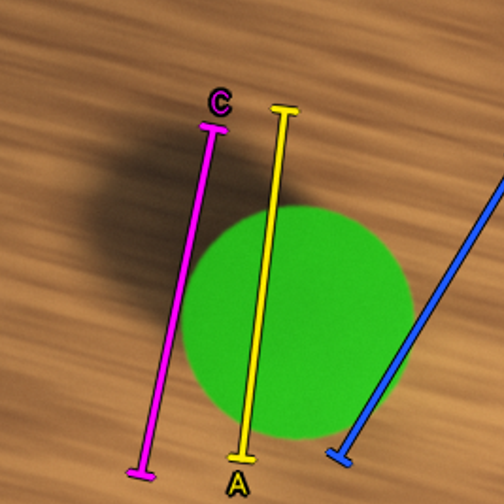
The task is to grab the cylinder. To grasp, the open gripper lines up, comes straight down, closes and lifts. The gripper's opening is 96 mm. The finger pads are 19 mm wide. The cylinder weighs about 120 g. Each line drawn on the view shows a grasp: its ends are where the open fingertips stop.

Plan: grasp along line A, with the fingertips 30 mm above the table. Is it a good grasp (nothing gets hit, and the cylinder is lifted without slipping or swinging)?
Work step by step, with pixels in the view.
Open fingertips: (241, 458) and (284, 110)
Way in: clear.
The fingers overlap it by 18 mm from their tips.
Width at the pads: 58 mm
Once gripped, the pads press on it about 5° from head-on.
Weight: about 120 g
Center of mass: (300, 321), 11 mm horizontally from the middle of where it's gripped
The pads can hold that.
Answer: Yes
